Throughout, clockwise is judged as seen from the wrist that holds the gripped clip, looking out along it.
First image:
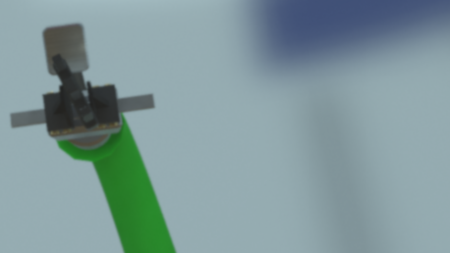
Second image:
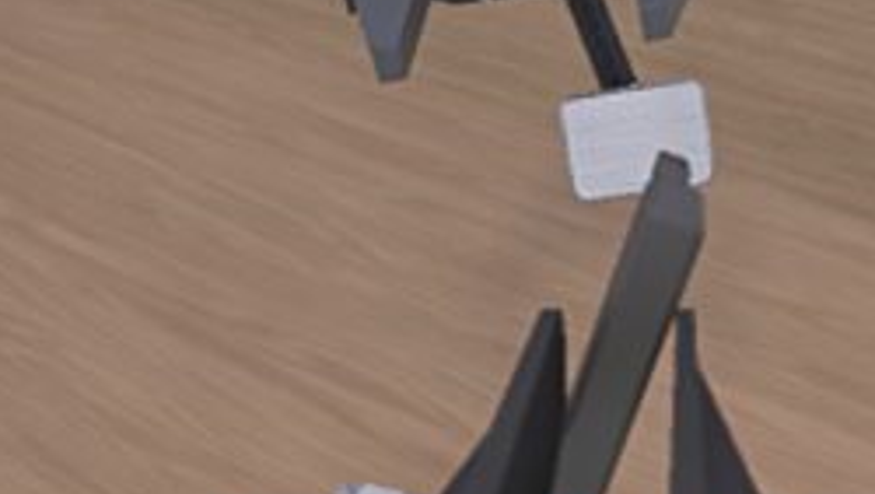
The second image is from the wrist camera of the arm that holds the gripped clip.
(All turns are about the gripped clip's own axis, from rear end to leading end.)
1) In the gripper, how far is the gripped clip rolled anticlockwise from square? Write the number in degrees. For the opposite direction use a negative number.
-20
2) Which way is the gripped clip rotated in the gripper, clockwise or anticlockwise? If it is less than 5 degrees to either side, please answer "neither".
clockwise
